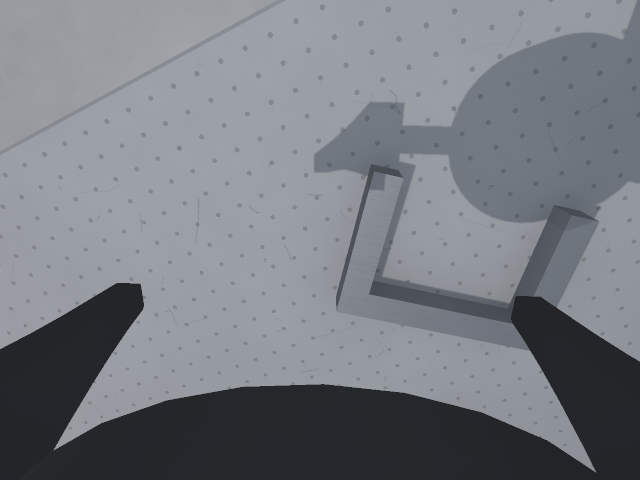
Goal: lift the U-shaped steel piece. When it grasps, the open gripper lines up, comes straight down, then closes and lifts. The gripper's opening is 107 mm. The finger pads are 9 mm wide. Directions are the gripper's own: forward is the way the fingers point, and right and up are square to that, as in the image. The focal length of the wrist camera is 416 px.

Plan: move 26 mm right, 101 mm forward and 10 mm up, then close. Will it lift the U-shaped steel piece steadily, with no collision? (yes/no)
no
